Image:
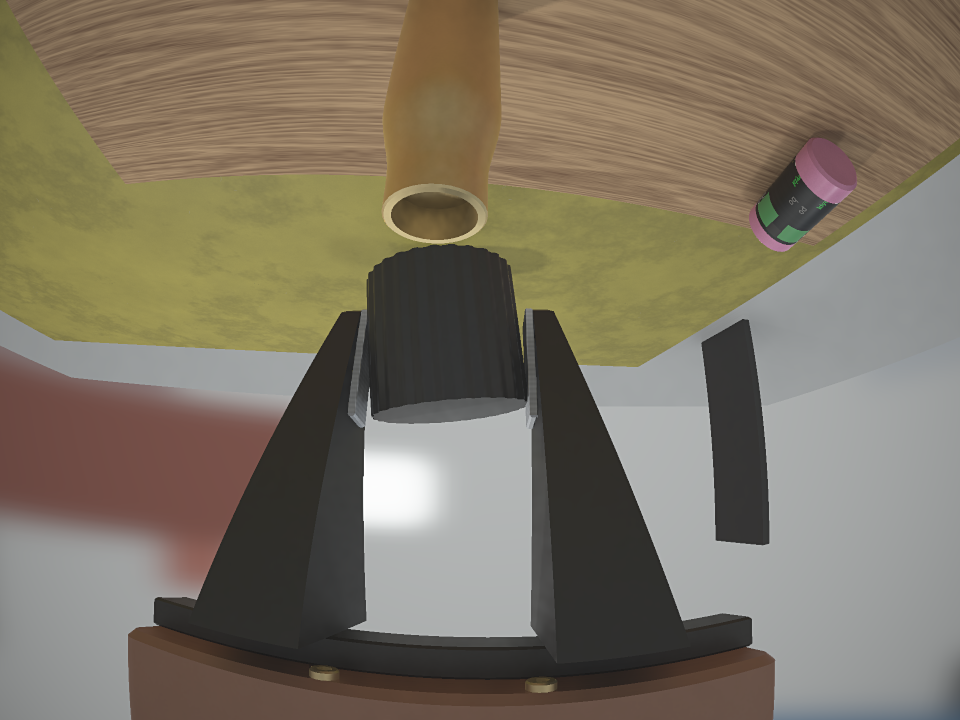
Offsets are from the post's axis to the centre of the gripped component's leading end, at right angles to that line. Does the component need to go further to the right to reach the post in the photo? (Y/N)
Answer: N
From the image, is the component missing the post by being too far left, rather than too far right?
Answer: No
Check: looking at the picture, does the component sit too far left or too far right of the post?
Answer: Too far right
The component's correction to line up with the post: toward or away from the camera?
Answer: Away
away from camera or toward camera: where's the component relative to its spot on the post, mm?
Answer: toward camera, 2.5 mm
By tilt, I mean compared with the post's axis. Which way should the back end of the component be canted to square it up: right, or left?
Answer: It should be canted left.
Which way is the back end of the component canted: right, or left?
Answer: It's canted right.
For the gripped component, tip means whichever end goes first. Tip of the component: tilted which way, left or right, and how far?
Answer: 6° to the left
